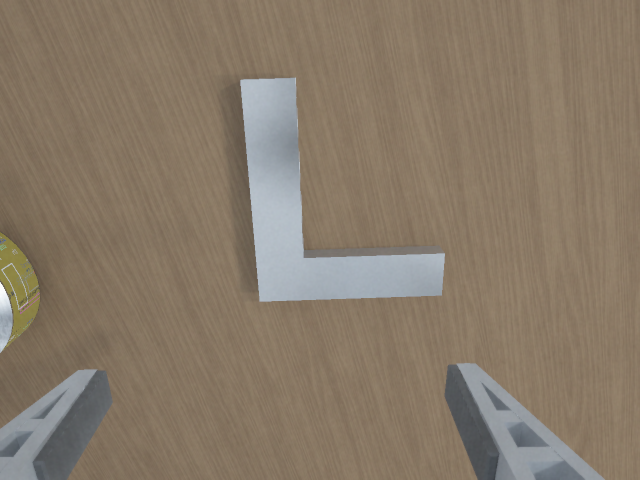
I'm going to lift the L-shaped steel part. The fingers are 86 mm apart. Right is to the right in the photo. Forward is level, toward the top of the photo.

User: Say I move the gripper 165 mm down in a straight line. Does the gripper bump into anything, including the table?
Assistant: Yes.
